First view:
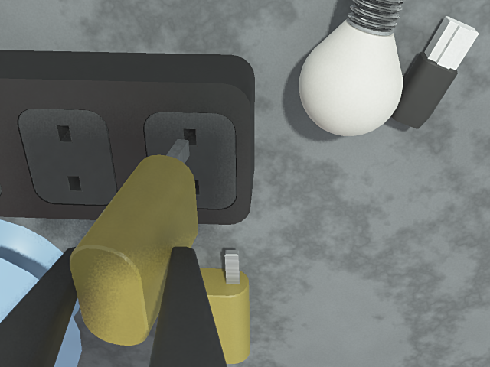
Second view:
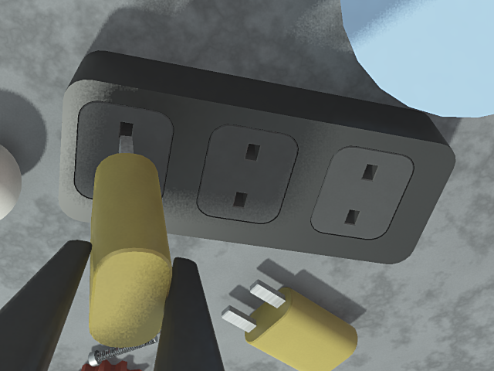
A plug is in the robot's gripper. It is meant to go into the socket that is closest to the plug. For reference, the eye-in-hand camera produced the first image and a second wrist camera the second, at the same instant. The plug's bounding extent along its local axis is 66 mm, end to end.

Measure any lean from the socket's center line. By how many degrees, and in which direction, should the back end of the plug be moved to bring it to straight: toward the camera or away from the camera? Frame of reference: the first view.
3°, toward the camera

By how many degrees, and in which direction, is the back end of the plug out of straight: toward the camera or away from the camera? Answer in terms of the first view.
3°, away from the camera

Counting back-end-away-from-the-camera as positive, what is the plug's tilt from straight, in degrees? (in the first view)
3 degrees

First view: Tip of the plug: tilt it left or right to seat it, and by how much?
Left by 9°

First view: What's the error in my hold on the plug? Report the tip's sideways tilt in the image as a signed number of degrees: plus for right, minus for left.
9°

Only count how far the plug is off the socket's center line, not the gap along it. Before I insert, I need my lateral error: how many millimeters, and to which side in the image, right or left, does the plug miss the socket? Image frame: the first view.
1 mm, left
